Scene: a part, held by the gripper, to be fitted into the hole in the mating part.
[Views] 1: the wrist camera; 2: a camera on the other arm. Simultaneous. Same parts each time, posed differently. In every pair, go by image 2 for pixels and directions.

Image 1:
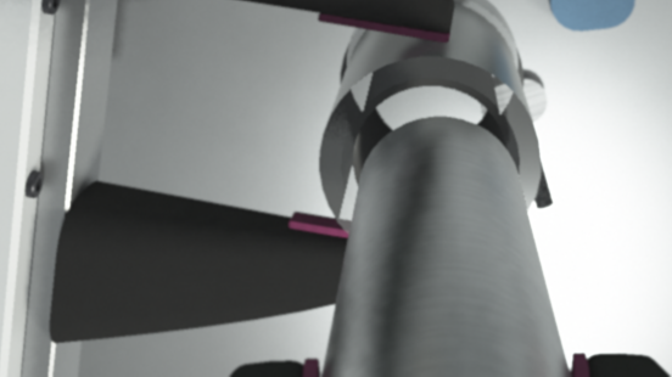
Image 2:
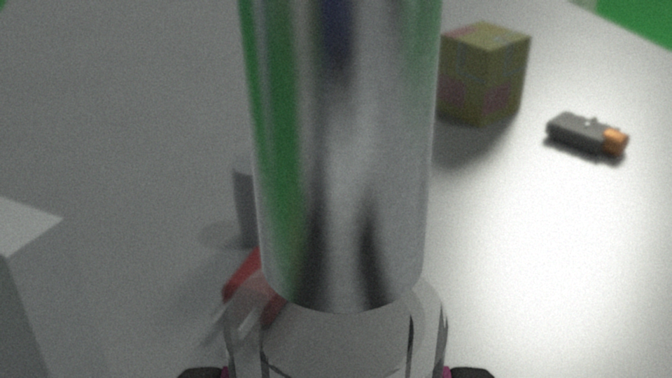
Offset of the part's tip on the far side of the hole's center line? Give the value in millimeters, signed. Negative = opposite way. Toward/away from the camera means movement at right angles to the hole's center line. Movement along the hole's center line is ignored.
1.8

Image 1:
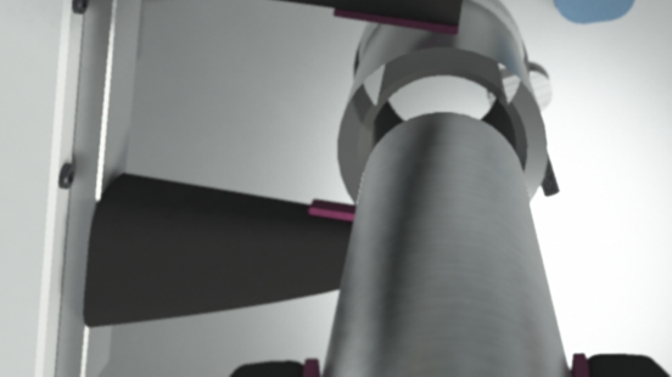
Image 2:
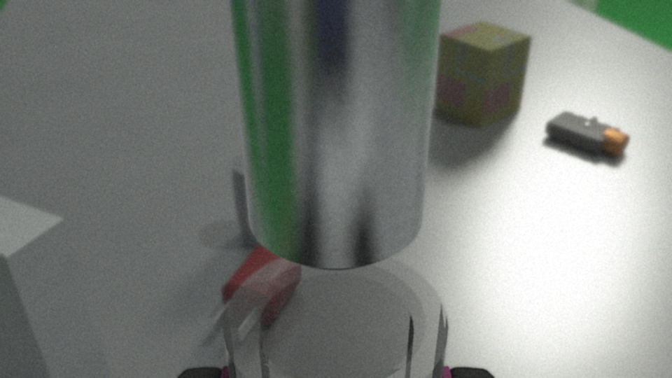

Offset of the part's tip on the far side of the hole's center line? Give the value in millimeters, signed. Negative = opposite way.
0.0

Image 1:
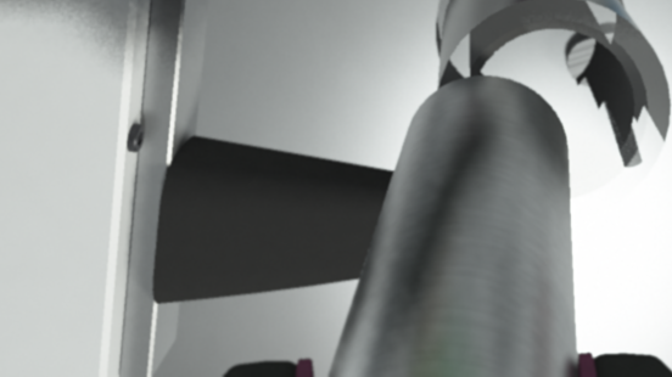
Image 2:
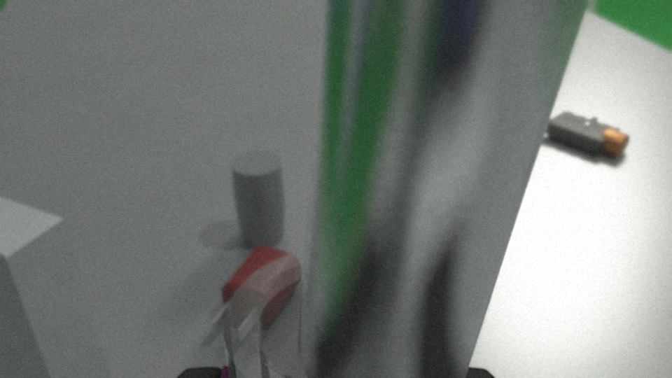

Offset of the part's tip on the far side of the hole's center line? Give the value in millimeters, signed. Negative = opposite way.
-9.7

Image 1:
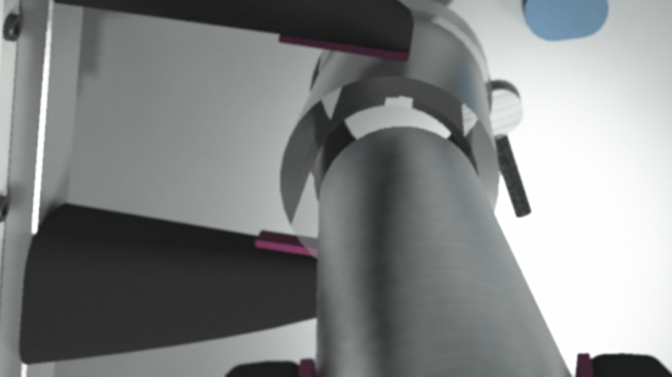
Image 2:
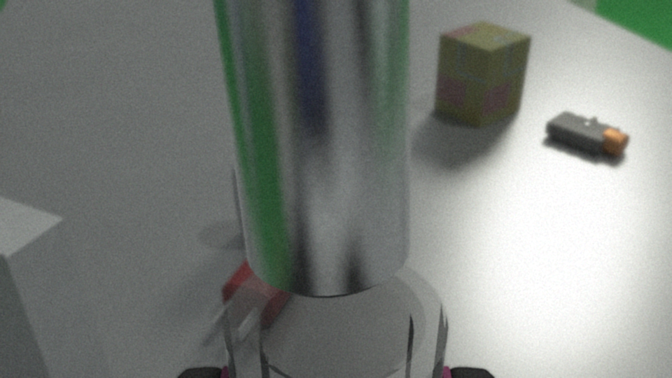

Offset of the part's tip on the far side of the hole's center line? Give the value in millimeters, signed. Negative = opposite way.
2.0

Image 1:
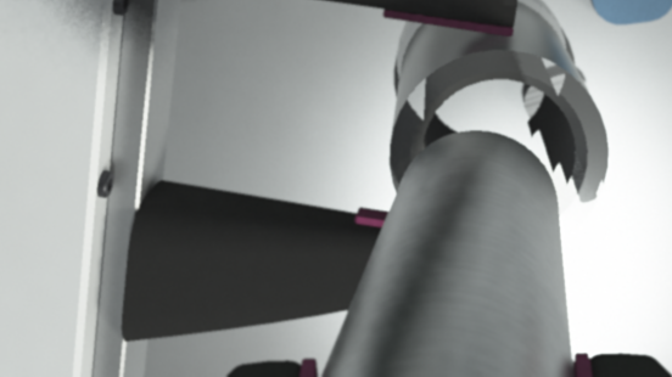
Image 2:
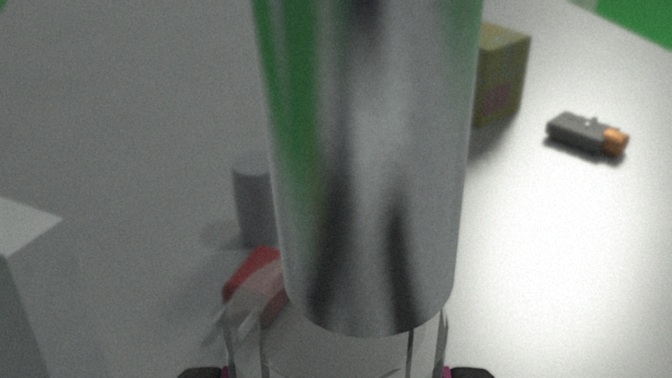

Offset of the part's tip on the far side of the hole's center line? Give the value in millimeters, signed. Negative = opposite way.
-3.3

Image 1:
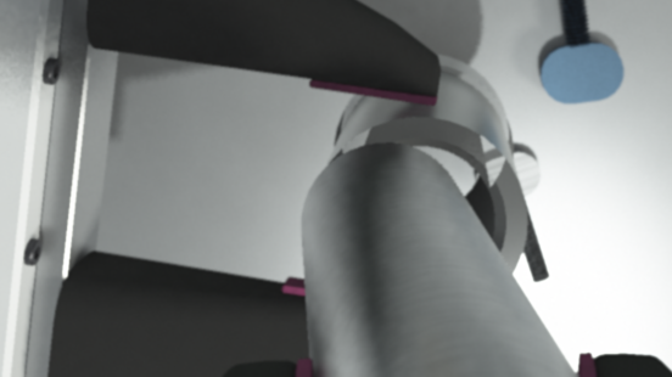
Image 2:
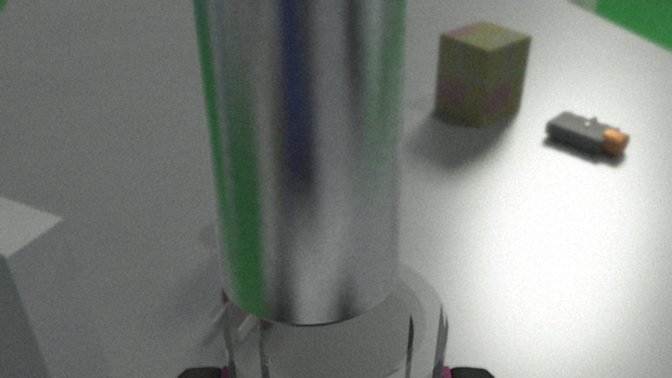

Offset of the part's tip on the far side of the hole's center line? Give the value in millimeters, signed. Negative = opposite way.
-6.4
